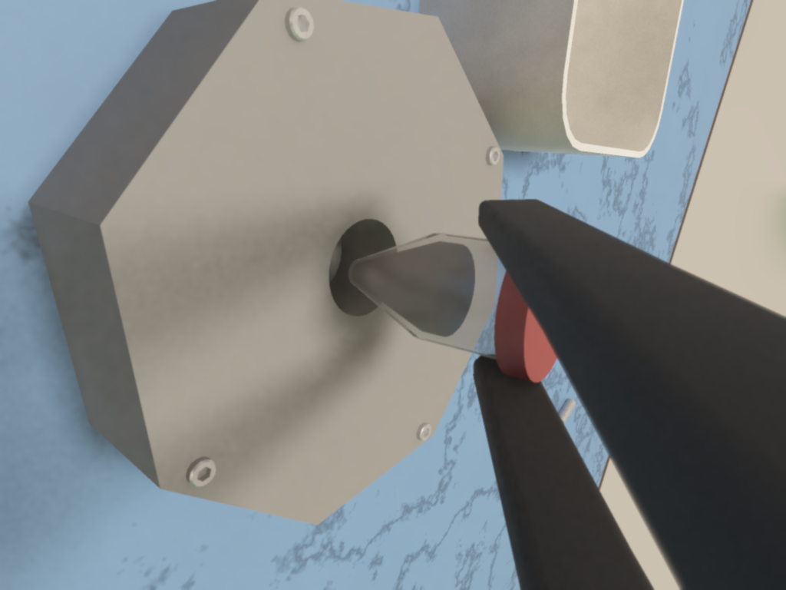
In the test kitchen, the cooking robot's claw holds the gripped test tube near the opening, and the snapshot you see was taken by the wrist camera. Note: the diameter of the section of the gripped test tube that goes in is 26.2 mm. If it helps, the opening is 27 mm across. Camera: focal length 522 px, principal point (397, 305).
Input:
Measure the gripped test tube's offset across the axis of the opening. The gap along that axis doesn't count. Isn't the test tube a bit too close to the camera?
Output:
Yes

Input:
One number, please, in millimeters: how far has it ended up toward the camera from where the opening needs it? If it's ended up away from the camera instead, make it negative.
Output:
+3.8 mm

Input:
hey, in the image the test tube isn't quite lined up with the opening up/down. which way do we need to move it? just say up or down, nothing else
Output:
up

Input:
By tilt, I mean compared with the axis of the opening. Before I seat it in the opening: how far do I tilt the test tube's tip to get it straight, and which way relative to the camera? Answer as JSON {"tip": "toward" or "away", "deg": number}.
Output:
{"tip": "away", "deg": 5.2}

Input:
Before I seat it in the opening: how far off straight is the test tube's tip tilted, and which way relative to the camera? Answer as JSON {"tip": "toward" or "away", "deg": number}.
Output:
{"tip": "toward", "deg": 5.2}

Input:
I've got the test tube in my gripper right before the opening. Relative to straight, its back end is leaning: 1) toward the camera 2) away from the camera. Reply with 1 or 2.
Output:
2

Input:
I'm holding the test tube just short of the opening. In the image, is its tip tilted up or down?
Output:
Down
